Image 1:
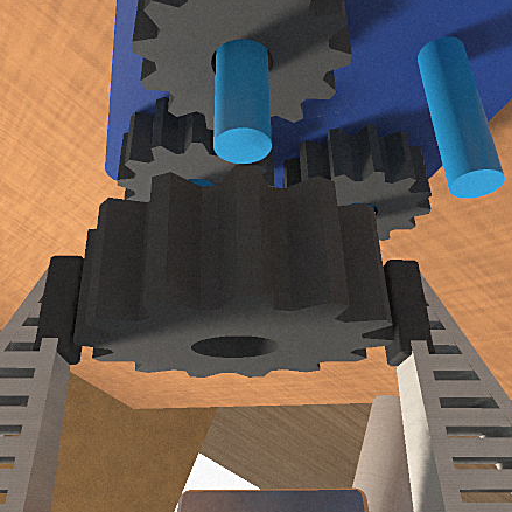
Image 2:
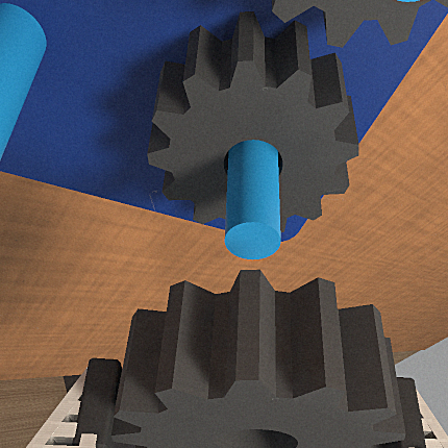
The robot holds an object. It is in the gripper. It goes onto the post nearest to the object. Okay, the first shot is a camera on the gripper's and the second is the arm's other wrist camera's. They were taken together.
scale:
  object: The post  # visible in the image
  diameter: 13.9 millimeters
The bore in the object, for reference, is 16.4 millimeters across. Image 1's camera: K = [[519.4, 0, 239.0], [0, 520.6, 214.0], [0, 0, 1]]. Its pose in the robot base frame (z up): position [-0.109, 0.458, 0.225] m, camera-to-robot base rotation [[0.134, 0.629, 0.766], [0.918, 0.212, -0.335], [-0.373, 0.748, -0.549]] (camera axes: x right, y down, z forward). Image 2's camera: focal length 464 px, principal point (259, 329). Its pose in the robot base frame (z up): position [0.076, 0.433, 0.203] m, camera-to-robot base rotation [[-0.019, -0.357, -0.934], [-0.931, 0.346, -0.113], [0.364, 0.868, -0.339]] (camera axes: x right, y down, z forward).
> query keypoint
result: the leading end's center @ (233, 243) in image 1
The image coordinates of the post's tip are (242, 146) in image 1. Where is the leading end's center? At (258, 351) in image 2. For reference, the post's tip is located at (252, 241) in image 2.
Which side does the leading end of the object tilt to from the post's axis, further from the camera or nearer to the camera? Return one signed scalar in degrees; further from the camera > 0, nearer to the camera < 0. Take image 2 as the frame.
2
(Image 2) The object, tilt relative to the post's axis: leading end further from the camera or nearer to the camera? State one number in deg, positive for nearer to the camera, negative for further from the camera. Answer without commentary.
-2
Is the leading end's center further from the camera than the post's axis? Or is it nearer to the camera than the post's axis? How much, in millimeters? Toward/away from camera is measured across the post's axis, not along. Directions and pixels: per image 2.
further, 4.7 mm
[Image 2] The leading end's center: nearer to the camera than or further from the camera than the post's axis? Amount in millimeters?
further, 4.7 mm
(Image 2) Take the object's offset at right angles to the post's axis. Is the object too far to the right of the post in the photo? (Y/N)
Y
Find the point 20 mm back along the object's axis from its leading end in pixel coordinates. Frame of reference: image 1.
(235, 341)
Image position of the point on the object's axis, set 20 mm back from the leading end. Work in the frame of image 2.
(257, 437)
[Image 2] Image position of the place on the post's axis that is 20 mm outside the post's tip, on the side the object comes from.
(252, 310)
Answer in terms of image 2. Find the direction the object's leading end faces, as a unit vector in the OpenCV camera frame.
[0.01, -0.85, 0.53]
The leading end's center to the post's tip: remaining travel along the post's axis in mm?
28.1 mm
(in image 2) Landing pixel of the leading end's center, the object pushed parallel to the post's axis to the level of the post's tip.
(258, 254)
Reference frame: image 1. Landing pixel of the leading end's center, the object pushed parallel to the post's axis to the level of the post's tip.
(234, 134)
